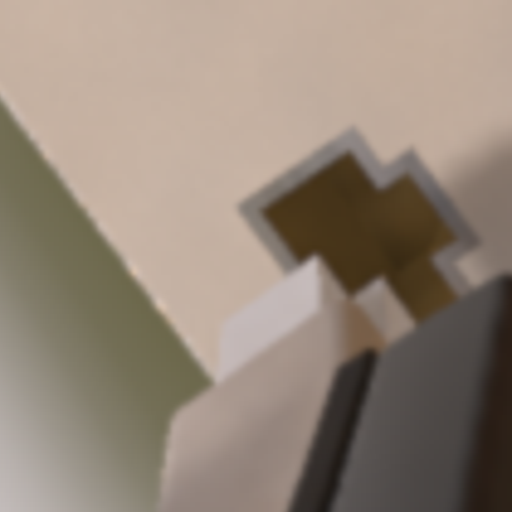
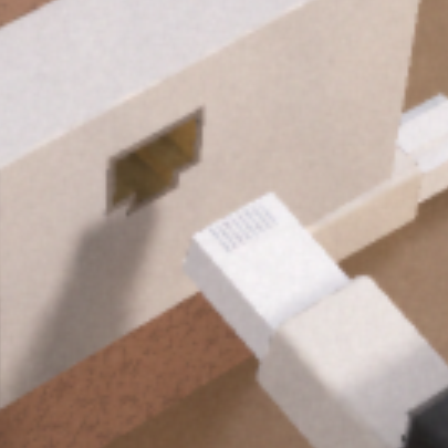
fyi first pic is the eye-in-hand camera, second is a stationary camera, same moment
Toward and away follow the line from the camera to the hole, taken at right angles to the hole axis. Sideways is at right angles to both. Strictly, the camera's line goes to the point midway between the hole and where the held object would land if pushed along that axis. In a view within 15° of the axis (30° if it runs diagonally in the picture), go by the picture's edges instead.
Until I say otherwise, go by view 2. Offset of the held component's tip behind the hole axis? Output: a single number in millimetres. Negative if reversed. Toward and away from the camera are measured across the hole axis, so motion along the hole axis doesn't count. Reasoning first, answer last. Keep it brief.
View 2: leading end at (225, 229), hole at (154, 160)
View 1: leading end at (327, 367), hole at (359, 254)
Let g be the gap along the axis, d the offset away from view 2's camera, and s the offset downward in view 2
s ≈ 0.5 mm
In view 2 it looks 11.1 mm out along the axis: 0.85 g + 0.52 d = 11.1
In view 1 it looks 6.6 mm out along the axis: 0.38 g - 0.92 d + 0.03 s = 6.6
Solving: g = 13.9 mm, d = -1.4 mm
=> -1.4

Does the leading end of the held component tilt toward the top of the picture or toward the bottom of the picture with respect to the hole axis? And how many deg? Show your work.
Leading end at (225, 229)
20 mm back along its center line: (337, 357)
If it were straight, that would be at (344, 336)
The difference has a component of 20.8 px toward the bottom of the picture
At about 9.15 px/mm, that's 20.8 / 9.15 = 2.3 mm
Its back end leans asin(2.3 / 20) = 7° that way, so its leading end points toward the top of the picture
=> Up, 7°

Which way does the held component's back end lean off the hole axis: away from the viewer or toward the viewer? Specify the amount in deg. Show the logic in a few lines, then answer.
If it were straight, the held component would be seen about 61° from end-on
It's seen about 70° from end-on
Its back end leans 70 - 61 = 9° away from the viewer, so its leading end points toward the viewer
=> Away, 9°
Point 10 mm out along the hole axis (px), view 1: (337, 316)
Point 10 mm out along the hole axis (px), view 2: (210, 210)
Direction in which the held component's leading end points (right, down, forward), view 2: [-0.61, -0.72, 0.34]
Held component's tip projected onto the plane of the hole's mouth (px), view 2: (147, 159)
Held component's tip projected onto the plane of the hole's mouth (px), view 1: (358, 276)
